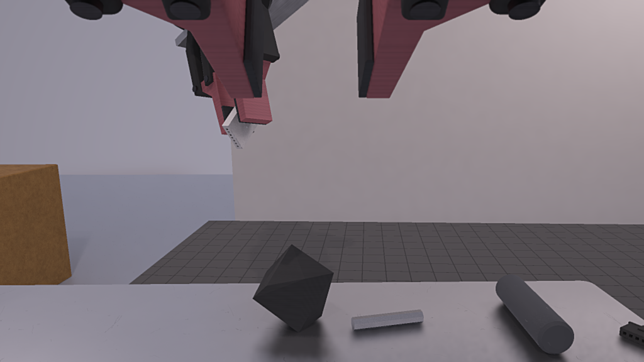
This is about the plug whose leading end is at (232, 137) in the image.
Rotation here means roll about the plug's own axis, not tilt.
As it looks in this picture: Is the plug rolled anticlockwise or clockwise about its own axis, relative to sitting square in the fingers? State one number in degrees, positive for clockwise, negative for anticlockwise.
26

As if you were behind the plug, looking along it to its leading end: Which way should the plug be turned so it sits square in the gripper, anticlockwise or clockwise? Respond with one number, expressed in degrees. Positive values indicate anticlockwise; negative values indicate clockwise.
-26

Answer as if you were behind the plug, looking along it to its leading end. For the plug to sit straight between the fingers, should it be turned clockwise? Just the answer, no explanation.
yes
